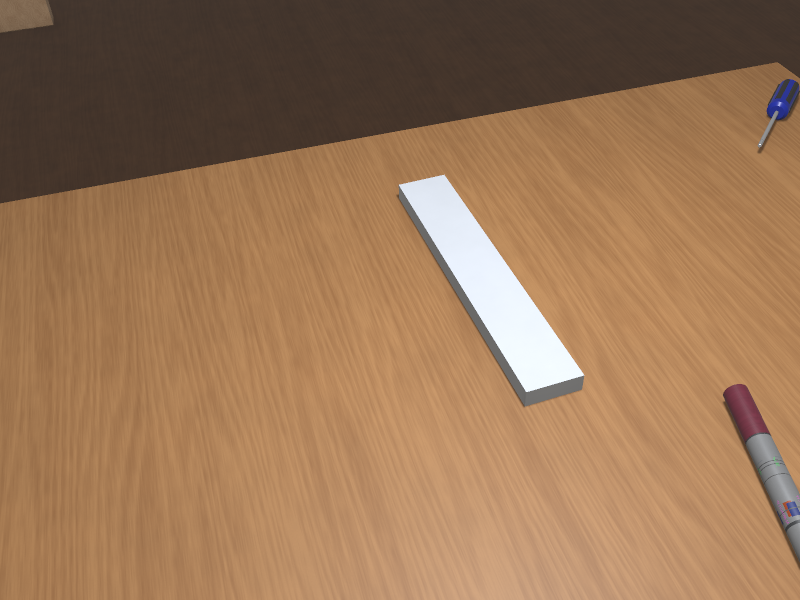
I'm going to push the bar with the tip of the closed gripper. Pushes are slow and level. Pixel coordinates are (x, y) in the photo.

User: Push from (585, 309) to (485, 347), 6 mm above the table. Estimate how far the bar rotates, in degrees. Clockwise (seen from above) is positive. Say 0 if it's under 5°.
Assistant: 24
